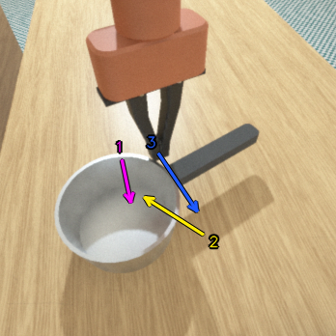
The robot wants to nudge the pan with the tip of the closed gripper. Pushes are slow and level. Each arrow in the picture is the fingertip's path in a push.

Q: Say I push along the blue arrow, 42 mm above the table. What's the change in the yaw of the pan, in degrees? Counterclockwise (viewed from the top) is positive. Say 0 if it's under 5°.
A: -45
